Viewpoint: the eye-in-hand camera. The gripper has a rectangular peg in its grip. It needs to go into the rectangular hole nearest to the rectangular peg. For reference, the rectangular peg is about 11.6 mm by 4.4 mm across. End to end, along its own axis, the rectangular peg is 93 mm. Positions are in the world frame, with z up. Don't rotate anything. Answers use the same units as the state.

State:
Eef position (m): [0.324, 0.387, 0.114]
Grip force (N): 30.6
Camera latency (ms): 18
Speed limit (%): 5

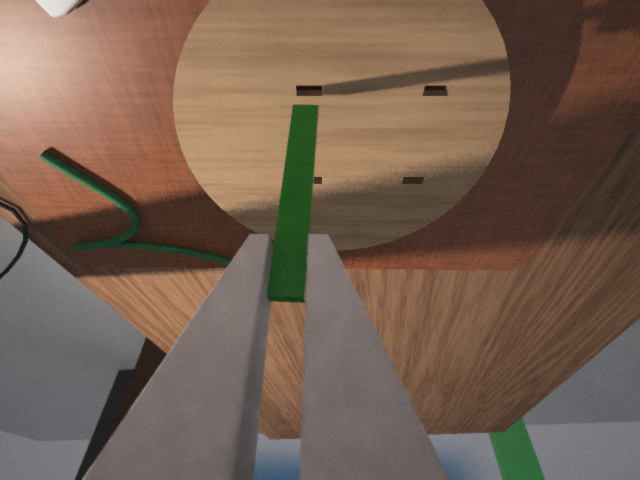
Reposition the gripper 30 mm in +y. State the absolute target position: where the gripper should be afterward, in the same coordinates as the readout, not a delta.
[0.324, 0.417, 0.114]
